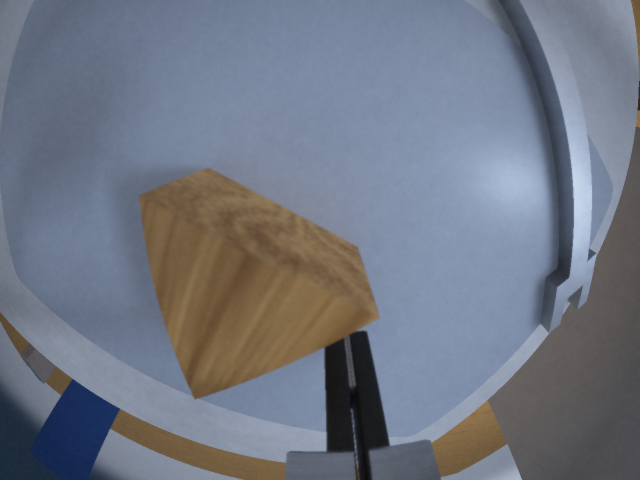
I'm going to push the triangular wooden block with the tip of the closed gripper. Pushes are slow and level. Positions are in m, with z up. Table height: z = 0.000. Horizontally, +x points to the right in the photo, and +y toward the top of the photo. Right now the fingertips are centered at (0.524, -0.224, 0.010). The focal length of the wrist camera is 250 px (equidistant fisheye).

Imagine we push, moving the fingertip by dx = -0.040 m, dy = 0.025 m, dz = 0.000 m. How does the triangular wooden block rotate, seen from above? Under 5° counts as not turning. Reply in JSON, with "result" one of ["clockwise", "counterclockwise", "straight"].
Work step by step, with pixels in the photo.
The push goes from (344, 342) to (248, 299).
In the photo, it goes mostly left.
The center of mass is at (242, 289). Projected to the push's height, it's at (250, 273).
The push's line passes below the center of mass.
Pushing left, below the center of mass, turns it clockwise.
Answer: {"result": "clockwise"}
